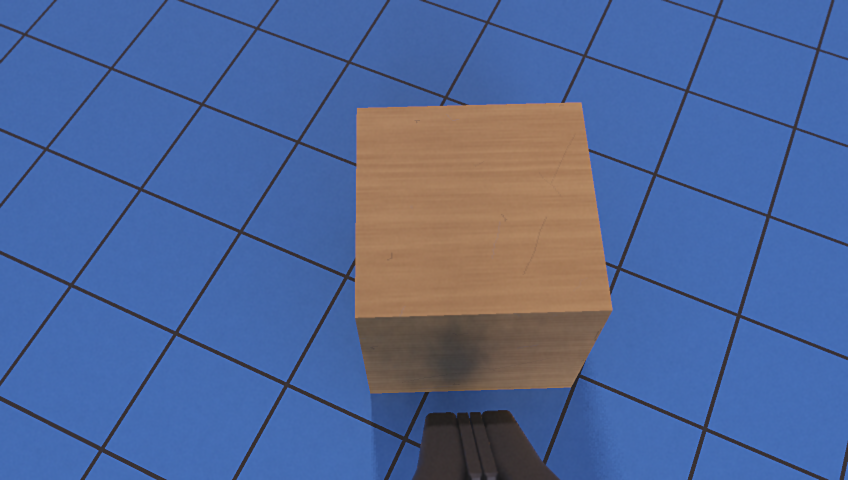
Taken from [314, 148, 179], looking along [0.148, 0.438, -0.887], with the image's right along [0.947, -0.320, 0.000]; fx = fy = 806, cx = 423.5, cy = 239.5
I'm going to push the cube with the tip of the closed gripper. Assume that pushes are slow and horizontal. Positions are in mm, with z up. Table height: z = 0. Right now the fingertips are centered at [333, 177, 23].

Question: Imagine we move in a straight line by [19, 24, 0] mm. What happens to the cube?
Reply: It slides, and turns counterclockwise by about 10° (seen from above).
